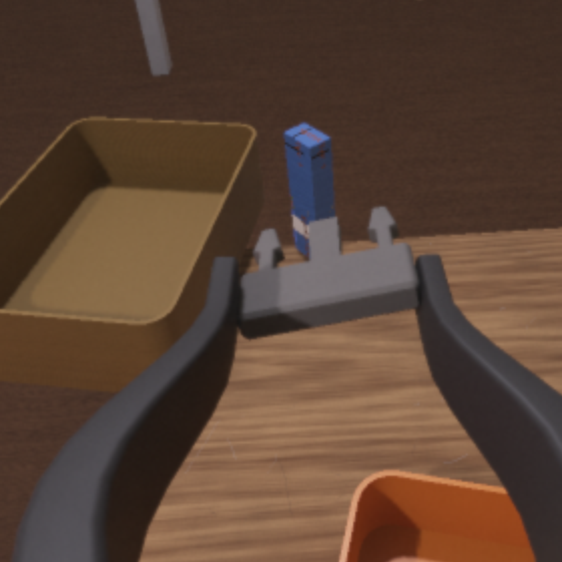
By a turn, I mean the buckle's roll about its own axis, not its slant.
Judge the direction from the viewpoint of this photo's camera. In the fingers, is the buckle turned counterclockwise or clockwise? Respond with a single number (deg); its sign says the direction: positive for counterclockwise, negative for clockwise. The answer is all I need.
13
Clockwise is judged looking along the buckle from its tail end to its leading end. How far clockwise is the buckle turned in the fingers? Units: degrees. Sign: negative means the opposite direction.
-13
